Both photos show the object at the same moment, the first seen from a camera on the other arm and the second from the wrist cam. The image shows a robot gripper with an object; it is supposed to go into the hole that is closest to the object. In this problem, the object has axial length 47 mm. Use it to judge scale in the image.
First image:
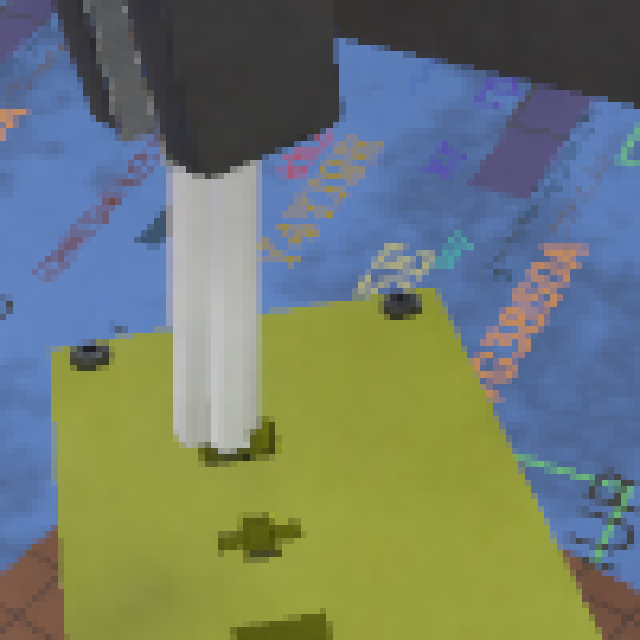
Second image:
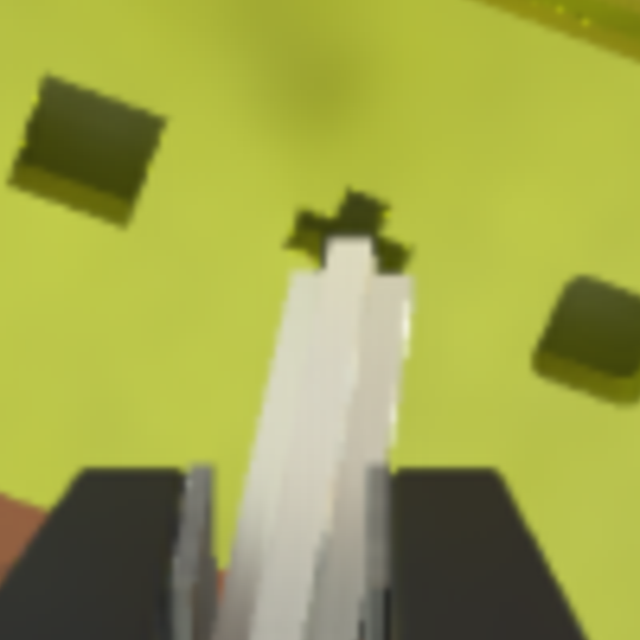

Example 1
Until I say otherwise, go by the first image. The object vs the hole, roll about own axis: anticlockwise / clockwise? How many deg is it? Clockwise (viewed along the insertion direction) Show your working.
Across its tip, its midline runs from (180, 442) to (252, 422)
Matched to the hole, that would run from (176, 435) to (256, 429)
So it's rolled about 21° anticlockwise
Answer: 21° anticlockwise
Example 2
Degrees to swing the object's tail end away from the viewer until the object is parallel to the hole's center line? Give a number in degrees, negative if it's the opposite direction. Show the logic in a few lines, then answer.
Tip at (216, 432)
20 mm back along its center line: (214, 257)
If it were straight, that would be at (191, 260)
The difference has a component of 0.0 px toward the viewer
At about 4.11 px/mm, that's 0.0 / 4.11 = 0.0 mm
Its tail end leans asin(0.0 / 20) = 0° that way
Answer: 0
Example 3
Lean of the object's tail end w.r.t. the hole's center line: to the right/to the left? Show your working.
Tip at (216, 432)
20 mm back along its center line: (214, 257)
If it were straight, that would be at (191, 260)
The difference has a component of 22.4 px to the right
At about 10.01 px/mm, that's 22.4 / 10.01 = 2.2 mm
Its tail end leans asin(2.2 / 20) = 6° that way, so its tip points to the left
Answer: Right
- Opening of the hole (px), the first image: (259, 535)
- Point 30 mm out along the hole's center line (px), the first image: (224, 287)
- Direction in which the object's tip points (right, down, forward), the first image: [-0.08, 0.83, 0.55]
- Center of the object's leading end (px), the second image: (352, 292)
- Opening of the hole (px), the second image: (348, 248)
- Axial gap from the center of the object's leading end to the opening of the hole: 13.6 mm
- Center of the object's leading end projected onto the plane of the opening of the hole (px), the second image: (361, 216)
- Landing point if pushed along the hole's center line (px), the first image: (233, 540)
